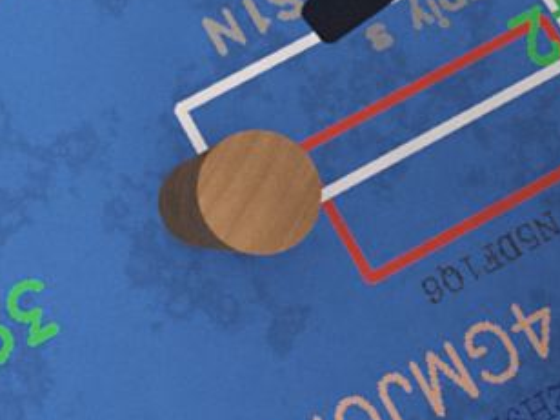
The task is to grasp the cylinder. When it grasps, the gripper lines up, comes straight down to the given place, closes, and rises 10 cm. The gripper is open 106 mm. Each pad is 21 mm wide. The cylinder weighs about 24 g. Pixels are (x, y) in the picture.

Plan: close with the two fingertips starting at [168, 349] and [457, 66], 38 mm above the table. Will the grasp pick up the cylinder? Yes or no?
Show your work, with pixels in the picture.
Way in: clear.
The fingers overlap it by 33 mm from their tips.
They meet a corner or a slope.
That's too steep for friction to hold.
Answer: No
